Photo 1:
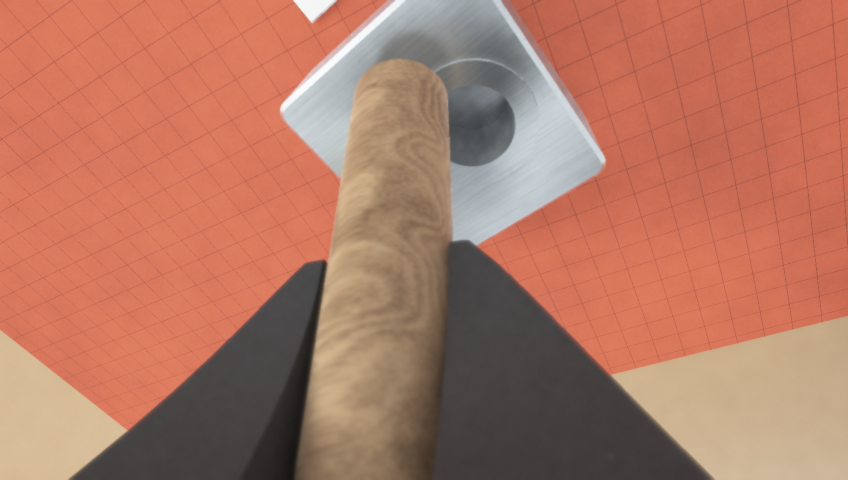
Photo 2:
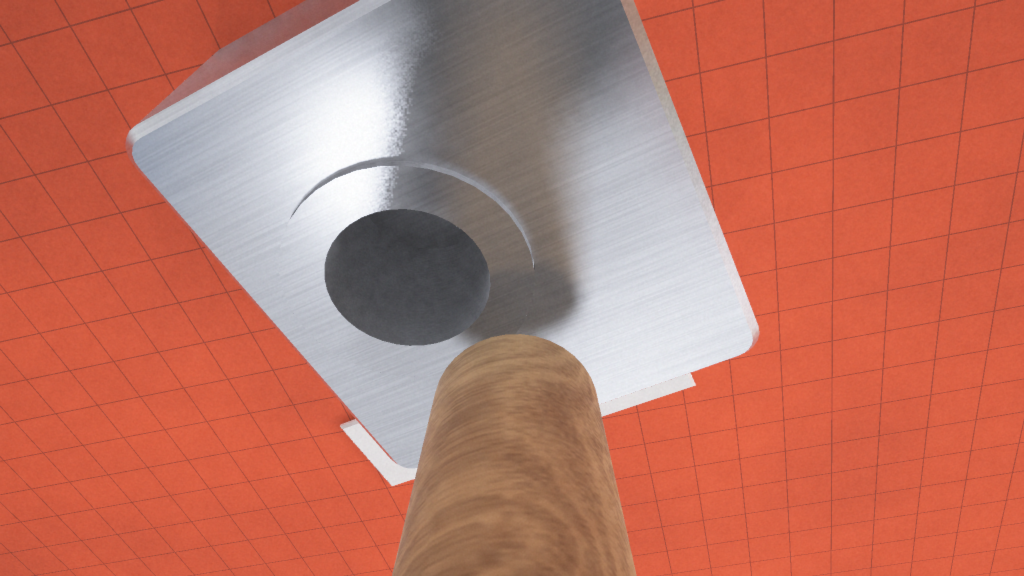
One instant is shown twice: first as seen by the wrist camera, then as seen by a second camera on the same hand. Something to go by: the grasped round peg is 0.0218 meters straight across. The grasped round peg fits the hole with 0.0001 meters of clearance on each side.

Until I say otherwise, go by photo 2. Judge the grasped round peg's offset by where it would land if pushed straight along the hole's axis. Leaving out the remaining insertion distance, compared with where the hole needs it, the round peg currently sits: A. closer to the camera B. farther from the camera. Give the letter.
B

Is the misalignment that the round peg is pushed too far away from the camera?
Yes

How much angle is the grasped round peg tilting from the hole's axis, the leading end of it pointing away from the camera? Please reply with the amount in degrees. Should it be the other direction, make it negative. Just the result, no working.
16

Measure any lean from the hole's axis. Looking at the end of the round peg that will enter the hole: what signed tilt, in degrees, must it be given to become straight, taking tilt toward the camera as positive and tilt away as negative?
16°

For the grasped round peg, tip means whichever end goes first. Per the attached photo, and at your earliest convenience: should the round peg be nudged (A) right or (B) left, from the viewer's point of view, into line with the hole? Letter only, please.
B

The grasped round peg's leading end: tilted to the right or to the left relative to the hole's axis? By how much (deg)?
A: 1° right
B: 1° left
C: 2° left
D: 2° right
D

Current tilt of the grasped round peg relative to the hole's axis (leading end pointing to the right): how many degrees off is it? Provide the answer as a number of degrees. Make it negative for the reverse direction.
2

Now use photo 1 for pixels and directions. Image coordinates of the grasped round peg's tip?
[401, 102]

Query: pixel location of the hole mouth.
[472, 127]

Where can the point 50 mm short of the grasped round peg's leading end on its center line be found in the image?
[391, 274]

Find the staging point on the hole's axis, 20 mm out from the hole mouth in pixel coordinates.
[471, 161]

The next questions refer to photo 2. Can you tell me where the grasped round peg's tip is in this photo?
[515, 410]

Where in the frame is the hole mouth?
[407, 281]

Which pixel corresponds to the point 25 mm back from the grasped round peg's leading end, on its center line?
[514, 533]

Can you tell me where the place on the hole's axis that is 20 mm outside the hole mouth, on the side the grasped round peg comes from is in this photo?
[386, 384]

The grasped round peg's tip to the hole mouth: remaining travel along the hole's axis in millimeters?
10.4 mm

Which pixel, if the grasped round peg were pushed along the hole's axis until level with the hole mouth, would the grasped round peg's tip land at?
[515, 358]

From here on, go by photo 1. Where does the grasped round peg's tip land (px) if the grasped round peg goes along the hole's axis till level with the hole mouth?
[405, 87]

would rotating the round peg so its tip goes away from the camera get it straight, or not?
yes

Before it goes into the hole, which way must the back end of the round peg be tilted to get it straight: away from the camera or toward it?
The back end must be tilted 15° toward the camera.
